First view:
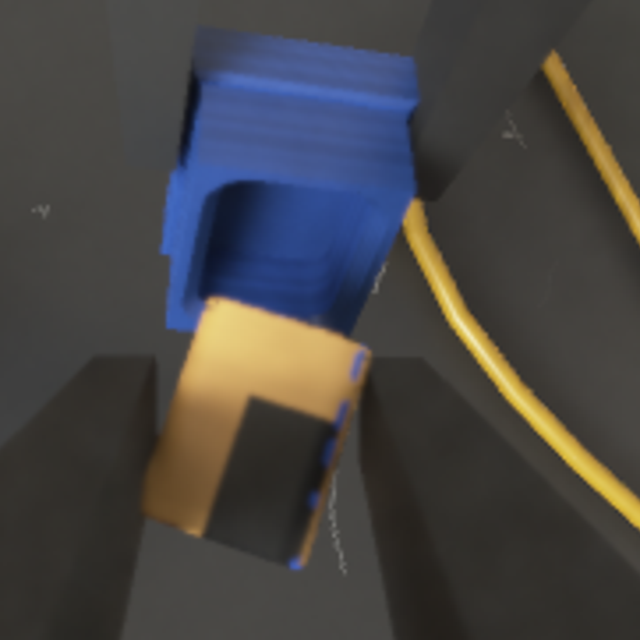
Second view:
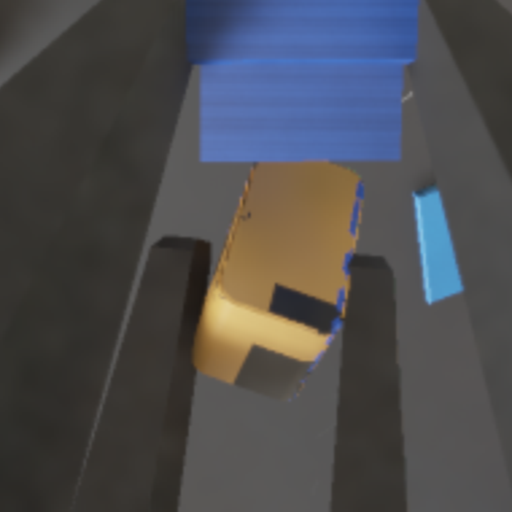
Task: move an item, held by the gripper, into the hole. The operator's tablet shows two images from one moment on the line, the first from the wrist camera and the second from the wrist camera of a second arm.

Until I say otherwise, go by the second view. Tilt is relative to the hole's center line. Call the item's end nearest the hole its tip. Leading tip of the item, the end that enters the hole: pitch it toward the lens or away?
Away
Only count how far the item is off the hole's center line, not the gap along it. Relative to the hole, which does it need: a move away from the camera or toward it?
away
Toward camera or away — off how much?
7.3 mm toward the camera.
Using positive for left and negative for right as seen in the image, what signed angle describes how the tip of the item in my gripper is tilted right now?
-14°
